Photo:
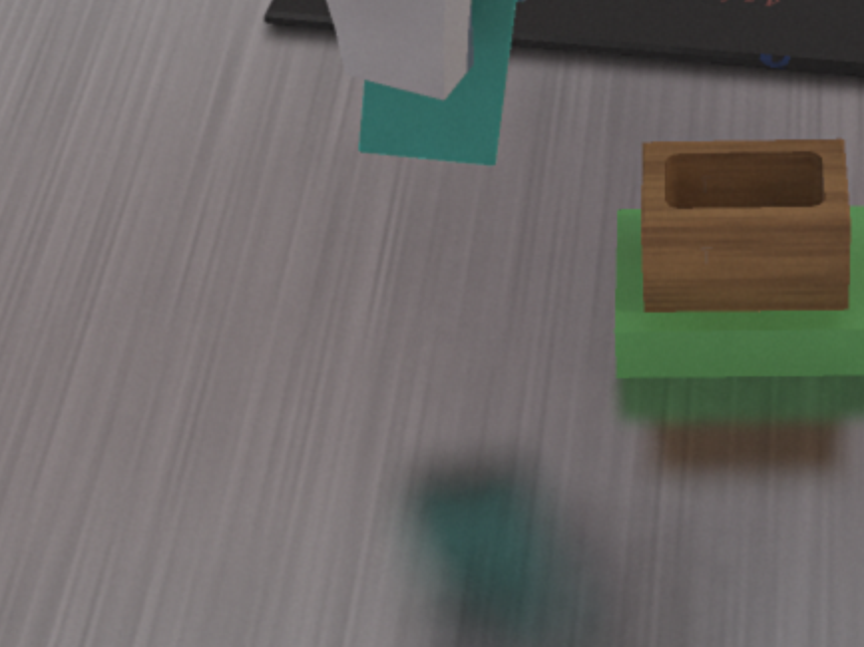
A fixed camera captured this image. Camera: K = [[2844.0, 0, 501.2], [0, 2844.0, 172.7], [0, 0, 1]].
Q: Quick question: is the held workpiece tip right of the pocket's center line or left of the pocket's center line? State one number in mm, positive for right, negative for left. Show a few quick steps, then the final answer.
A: Leading end at (428, 141), pocket at (744, 179)
Gap along the axis ≈ 6.5 mm
Pushed straight in, it lands at (432, 188)
Its miss has a component of 311.5 px left
Scale that way ≈ 9.04 px/mm
Offset = 311.5 / 9.04 = 34.5 mm
Answer: -34.5
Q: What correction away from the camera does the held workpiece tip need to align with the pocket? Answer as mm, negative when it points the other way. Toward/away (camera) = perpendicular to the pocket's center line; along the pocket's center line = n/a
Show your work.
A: Leading end at (428, 141), pocket at (744, 179)
Gap along the axis ≈ 6.5 mm
Pushed straight in, it lands at (432, 188)
Its miss has a component of 6.7 px farther from the camera
Scale that way ≈ 5.64 px/mm
Offset = 6.7 / 5.64 = 1.2 mm
Answer: -1.2
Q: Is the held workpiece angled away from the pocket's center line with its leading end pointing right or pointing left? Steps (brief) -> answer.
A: Leading end at (428, 141)
10 mm back along its center line: (436, 69)
If it were straight, that would be at (421, 68)
The difference has a component of 14.3 px right
At about 9.3 px/mm, that's 14.3 / 9.3 = 1.5 mm
Its rear end leans asin(1.5 / 10) = 9° that way, so its leading end points left
Answer: left
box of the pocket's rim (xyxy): [665, 151, 825, 208]
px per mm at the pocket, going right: 9.1
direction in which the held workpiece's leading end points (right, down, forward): [-0.10, 0.77, 0.63]
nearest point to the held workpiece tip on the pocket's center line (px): (744, 132)
